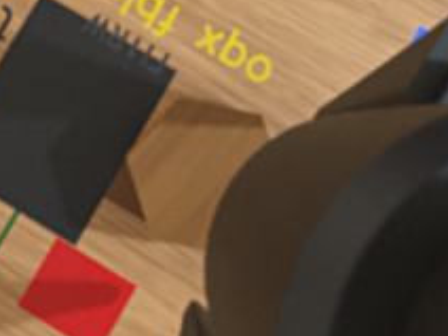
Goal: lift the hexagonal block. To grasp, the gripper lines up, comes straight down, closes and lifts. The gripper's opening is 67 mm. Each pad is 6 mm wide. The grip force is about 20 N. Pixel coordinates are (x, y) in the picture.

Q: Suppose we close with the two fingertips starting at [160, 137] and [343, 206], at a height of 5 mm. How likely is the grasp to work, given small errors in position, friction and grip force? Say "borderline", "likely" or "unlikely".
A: unlikely
